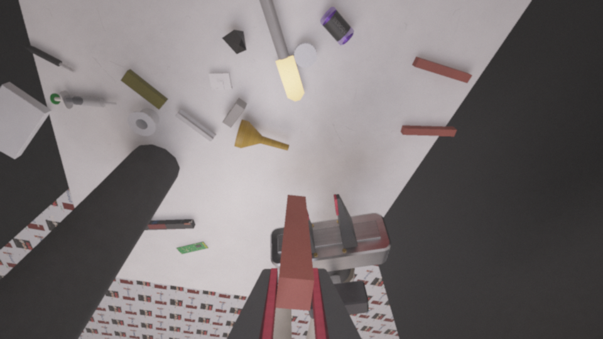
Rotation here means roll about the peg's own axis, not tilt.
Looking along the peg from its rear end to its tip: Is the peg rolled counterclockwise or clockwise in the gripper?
clockwise
